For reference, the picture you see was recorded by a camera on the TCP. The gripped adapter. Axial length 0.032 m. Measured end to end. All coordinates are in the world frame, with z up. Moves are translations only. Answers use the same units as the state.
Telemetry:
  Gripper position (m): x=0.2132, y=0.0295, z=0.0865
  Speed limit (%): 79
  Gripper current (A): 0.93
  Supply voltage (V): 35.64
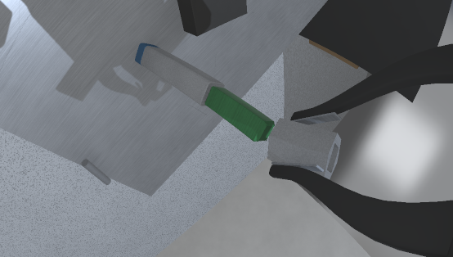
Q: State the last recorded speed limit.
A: 79%
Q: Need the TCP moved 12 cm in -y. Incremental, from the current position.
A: x=0.0000, y=-0.1200, z=0.0000
